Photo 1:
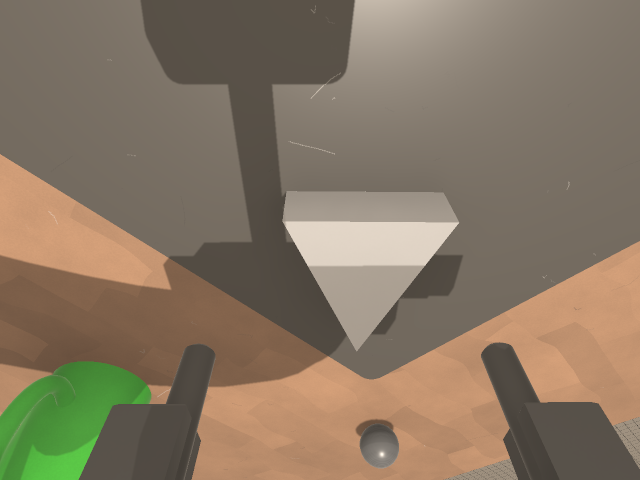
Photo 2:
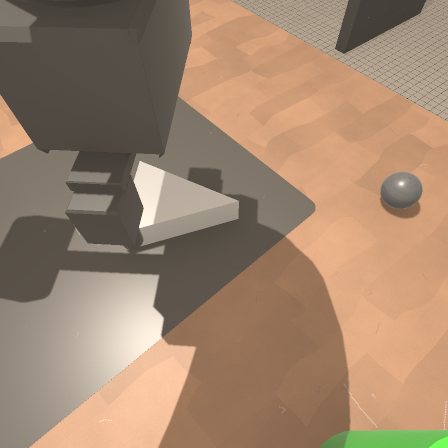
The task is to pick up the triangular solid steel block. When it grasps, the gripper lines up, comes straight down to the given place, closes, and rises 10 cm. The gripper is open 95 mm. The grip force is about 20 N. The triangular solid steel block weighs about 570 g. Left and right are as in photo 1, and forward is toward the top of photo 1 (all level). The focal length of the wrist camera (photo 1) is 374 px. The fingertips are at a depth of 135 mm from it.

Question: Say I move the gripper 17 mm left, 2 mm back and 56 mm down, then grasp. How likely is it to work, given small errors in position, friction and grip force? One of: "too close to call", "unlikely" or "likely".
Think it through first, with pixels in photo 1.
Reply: Open fingertips: [207, 255] and [404, 255]
Their height above the table: 9 mm
Way in: a finger hits the triangular solid steel block at [413, 275].
Answer: unlikely
